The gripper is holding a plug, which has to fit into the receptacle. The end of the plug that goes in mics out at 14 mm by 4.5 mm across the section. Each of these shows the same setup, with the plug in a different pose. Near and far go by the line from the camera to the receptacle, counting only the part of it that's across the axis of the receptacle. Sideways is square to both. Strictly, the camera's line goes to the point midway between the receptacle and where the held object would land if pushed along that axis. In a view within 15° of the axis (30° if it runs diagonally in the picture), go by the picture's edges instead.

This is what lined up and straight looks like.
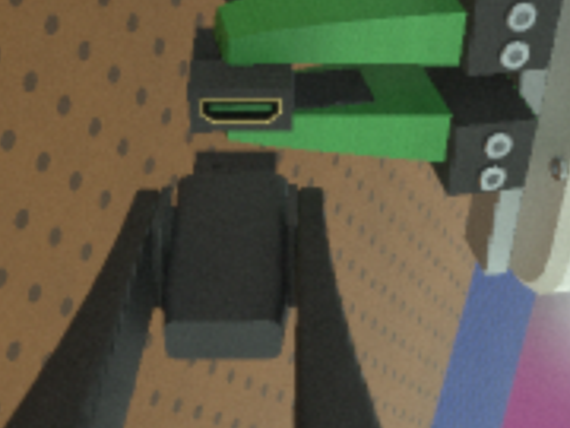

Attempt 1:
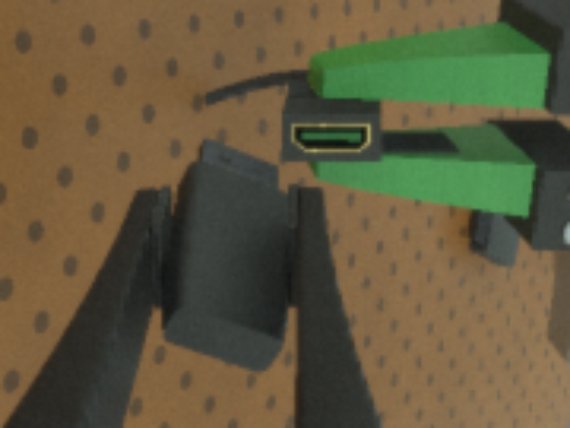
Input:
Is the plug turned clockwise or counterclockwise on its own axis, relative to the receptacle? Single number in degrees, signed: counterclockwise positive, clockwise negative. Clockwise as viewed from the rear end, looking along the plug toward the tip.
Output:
-27
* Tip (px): [236, 160]
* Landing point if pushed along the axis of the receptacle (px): [249, 122]

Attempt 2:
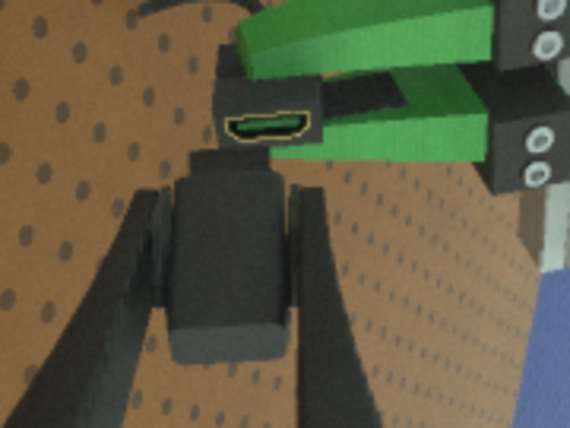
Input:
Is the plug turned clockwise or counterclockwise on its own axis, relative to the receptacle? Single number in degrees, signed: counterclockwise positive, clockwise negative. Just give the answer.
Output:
-4
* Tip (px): [230, 157]
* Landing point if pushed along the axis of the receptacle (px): [233, 128]

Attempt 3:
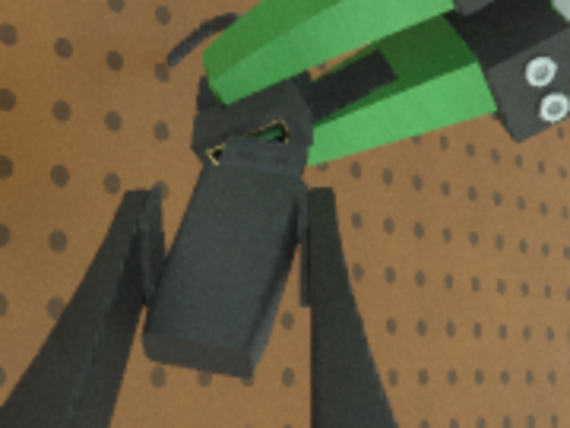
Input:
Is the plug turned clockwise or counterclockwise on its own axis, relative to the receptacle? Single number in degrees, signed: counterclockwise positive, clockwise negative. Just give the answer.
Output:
-27
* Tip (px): [269, 148]
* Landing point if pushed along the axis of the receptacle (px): [269, 141]

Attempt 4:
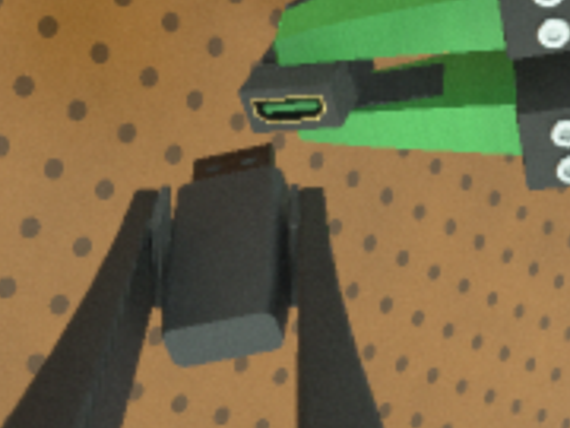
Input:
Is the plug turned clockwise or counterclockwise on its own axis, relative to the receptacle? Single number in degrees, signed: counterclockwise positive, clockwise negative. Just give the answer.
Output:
-2
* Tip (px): [236, 160]
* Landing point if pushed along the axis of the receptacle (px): [280, 91]

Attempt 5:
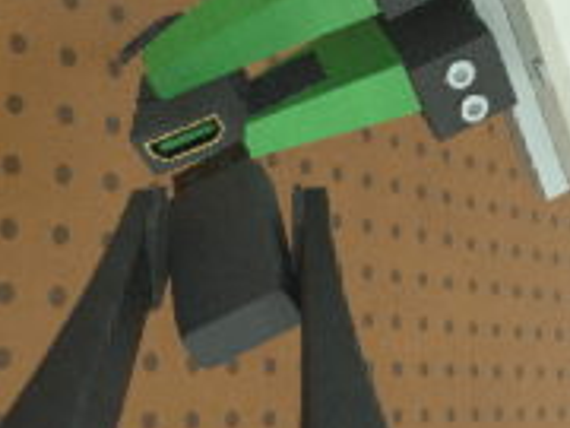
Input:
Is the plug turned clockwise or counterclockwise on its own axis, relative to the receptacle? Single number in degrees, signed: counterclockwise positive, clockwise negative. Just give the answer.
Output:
0
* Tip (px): [212, 165]
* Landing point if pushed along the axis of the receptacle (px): [216, 127]

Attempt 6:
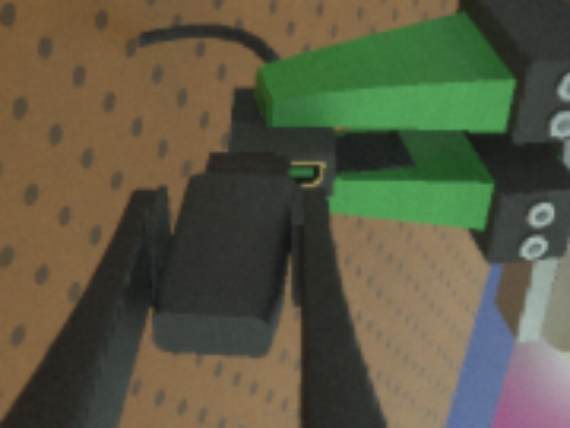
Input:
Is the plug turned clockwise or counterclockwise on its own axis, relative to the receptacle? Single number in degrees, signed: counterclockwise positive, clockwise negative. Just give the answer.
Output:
2
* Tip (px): [250, 163]
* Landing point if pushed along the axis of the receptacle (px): [251, 151]

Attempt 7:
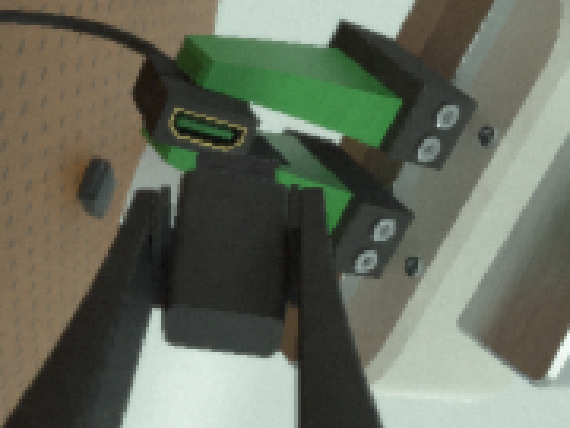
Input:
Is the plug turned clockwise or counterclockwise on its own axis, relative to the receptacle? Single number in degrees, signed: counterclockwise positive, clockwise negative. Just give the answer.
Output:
15
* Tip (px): [236, 165]
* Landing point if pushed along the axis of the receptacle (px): [210, 119]
